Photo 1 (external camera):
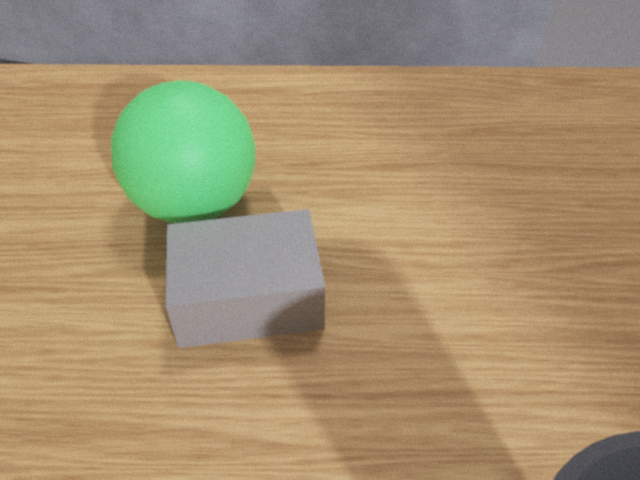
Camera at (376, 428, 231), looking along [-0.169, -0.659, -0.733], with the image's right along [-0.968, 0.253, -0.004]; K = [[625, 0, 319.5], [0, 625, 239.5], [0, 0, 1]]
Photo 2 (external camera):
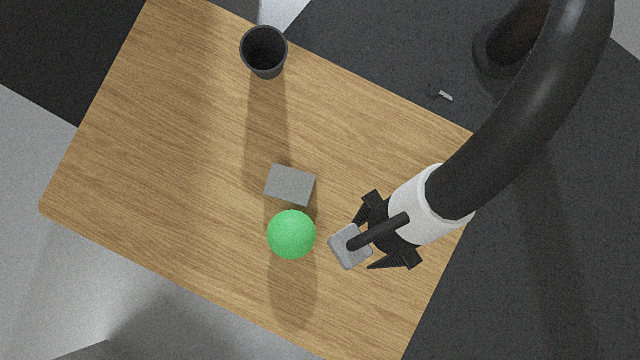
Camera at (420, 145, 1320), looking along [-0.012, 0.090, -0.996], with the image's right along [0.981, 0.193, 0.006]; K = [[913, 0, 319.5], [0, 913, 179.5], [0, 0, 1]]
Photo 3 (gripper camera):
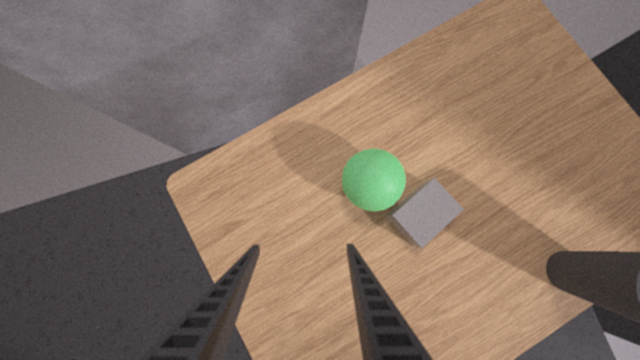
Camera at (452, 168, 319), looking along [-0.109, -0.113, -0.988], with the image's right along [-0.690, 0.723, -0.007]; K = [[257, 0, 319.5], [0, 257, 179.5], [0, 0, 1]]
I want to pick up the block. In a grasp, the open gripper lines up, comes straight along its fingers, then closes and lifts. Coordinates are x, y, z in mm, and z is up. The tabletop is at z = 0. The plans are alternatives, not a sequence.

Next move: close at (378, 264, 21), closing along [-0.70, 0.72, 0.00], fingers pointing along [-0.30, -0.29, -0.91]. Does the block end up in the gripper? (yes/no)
no

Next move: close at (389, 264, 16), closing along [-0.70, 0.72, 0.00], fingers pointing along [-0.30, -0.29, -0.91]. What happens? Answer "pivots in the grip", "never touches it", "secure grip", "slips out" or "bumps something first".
slips out
